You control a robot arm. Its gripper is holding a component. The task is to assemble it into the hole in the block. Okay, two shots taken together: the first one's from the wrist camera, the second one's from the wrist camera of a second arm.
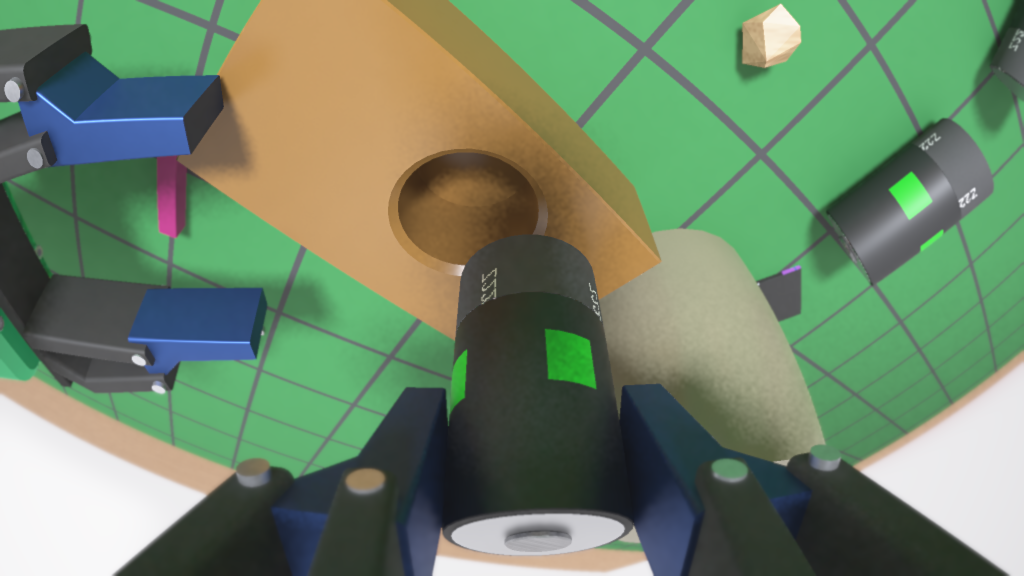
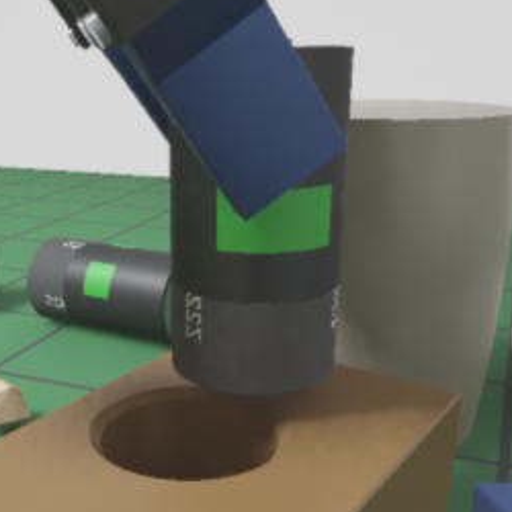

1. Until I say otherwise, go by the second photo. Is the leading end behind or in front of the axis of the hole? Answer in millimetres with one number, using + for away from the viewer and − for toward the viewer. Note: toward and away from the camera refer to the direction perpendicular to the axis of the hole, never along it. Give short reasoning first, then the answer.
The second photo: leading end at (252, 361), hole at (189, 427)
The first photo: leading end at (527, 285), hole at (467, 219)
Let g be the gap along the axis, d the offset away from the second photo's camera, and s the offset to the right in the second photo
s ≈ 12.2 mm
In the second photo it looks 13.3 mm out along the axis: 0.89 g + 0.46 d - 0.02 s = 13.3
In the first photo it looks 16.2 mm across the axis (right is positive): 1.0 d - 0.09 s = 16.2
Solving: g = 6.3 mm, d = 17.3 mm
Final answer: 17.3
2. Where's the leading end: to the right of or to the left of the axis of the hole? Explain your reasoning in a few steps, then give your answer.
Leading end at (252, 361), hole at (189, 427)
Gap along the axis ≈ 6.2 mm
Pushed straight in, it lands at (251, 389)
Its miss has a component of 61.8 px to the right
Scale that way ≈ 5.07 px/mm
Offset = 61.8 / 5.07 = 12.2 mm
Final answer: right
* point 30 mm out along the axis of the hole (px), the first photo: (458, 317)
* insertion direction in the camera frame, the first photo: [-0.01, -0.71, 0.70]
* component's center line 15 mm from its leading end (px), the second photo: (254, 292)
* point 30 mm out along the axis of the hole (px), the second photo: (188, 273)
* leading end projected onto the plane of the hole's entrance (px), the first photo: (526, 268)
